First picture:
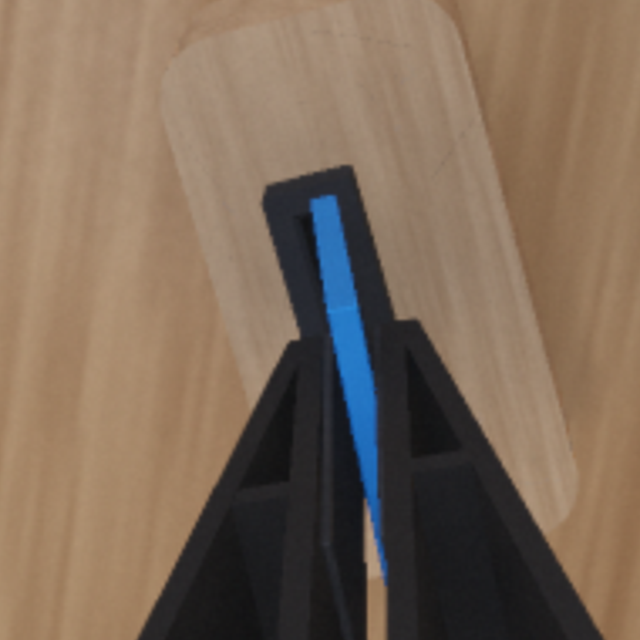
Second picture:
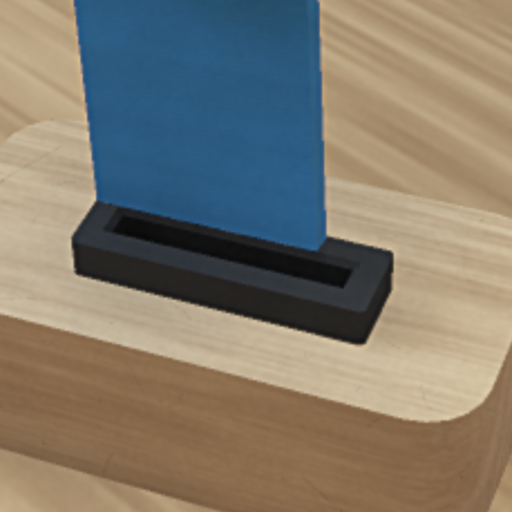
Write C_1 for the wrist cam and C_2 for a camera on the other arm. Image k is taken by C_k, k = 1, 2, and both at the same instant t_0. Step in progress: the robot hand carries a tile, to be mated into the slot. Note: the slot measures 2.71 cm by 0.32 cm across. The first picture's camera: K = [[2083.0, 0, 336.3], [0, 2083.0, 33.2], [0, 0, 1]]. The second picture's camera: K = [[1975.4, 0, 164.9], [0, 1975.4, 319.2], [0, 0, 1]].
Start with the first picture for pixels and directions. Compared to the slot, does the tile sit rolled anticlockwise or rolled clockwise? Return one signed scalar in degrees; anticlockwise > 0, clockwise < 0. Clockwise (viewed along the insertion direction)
-4
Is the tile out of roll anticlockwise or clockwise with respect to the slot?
clockwise
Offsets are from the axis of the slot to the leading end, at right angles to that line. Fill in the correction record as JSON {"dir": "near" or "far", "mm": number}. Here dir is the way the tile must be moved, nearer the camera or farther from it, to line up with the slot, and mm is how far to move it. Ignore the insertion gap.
{"dir": "far", "mm": 3}
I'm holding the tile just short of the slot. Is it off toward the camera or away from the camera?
It's off toward the camera.
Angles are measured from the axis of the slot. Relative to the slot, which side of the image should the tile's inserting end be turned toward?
Right
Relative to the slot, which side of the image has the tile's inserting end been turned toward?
Left
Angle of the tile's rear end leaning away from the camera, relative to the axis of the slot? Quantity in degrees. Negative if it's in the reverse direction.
-5
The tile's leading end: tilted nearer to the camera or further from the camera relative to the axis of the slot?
further
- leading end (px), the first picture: [347, 314]
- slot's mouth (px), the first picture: [346, 331]
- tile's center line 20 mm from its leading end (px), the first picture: [356, 367]
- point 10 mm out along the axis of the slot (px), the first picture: [344, 365]
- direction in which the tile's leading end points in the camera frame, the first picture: [-0.04, -0.13, 0.99]
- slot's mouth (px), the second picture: [230, 246]
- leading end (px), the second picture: [209, 220]
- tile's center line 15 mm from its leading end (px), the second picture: [200, 101]
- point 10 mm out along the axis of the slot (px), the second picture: [227, 174]
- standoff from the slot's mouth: 2 mm
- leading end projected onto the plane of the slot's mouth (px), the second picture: [210, 235]
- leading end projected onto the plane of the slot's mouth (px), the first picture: [347, 307]
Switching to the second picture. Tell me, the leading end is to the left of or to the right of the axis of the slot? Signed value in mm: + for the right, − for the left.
-2
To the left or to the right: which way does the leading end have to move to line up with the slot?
right
